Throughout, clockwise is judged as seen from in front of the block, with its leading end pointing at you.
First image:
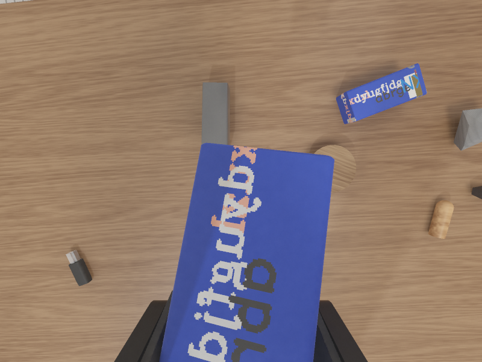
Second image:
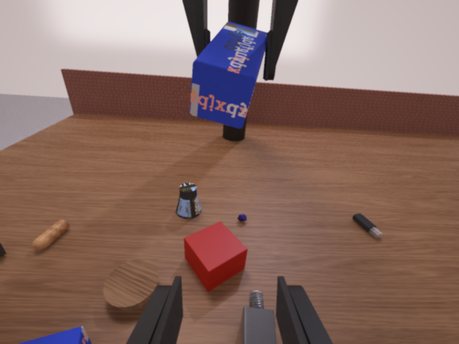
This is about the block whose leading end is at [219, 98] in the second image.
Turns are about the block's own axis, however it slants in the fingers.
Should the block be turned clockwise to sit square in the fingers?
No
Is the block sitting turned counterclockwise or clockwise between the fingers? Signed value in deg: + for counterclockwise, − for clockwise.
-10.1
